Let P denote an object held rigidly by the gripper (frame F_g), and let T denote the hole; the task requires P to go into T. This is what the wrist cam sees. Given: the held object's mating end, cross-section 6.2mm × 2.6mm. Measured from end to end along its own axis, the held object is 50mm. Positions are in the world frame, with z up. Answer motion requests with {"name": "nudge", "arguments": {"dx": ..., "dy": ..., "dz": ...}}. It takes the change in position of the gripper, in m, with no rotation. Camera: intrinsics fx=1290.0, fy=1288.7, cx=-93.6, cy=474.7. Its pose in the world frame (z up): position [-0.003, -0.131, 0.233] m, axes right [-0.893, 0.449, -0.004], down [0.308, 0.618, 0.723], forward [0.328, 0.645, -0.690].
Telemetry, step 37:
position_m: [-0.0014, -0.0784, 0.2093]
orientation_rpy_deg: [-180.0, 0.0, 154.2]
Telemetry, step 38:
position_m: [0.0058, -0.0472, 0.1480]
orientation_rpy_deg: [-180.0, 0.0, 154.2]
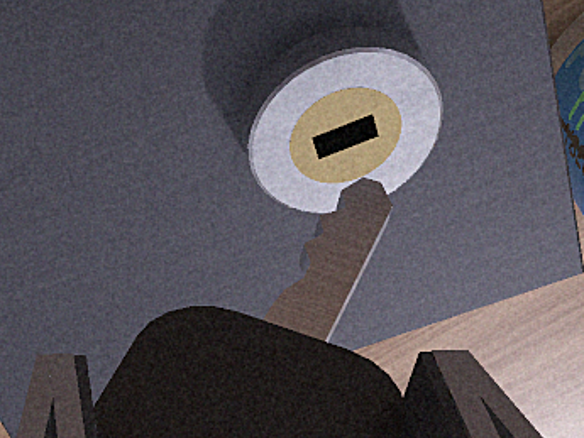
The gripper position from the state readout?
[0.0058, -0.0472, 0.1480]
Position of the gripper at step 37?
[-0.0014, -0.0784, 0.2093]
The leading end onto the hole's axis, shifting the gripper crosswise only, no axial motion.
{"name": "nudge", "arguments": {"dx": 0.0000, "dy": 0.0014, "dz": 0.0000}}
